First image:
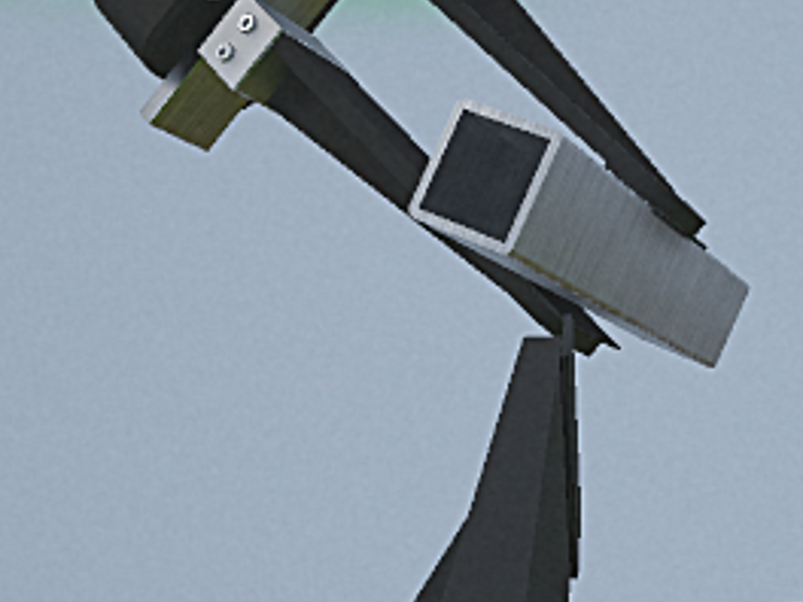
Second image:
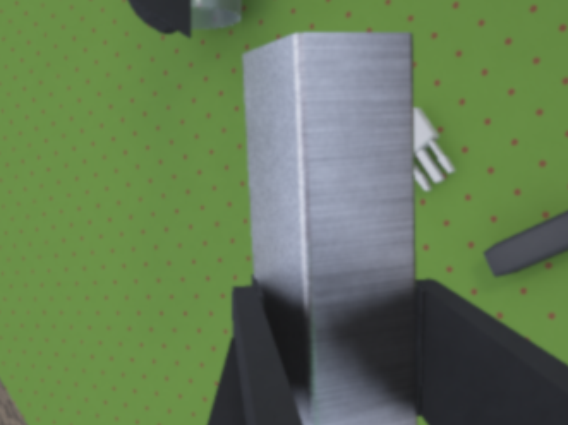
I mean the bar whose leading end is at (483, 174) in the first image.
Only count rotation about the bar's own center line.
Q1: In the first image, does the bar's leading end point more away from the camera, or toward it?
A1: Toward

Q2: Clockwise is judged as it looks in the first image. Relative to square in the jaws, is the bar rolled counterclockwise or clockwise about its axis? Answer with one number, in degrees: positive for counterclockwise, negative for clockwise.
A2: +19.8

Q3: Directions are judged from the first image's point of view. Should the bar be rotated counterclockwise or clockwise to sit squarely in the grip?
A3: Clockwise

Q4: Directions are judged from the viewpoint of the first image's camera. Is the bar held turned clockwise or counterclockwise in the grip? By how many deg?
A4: 19.8° counterclockwise

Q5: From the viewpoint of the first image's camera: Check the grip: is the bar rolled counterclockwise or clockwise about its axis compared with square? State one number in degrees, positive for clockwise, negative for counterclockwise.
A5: -19.8
